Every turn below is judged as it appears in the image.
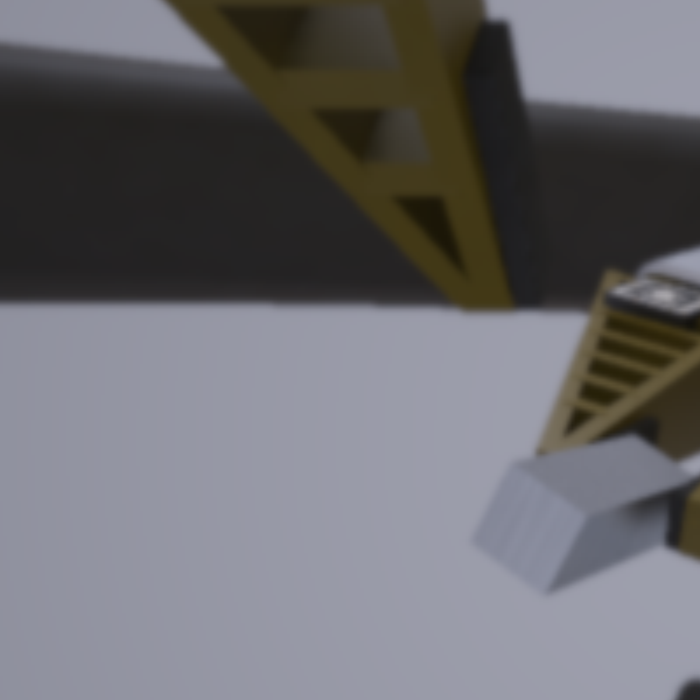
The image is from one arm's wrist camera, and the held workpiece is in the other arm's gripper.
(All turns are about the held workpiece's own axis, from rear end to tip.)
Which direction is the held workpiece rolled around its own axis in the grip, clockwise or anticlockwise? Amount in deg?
16° clockwise
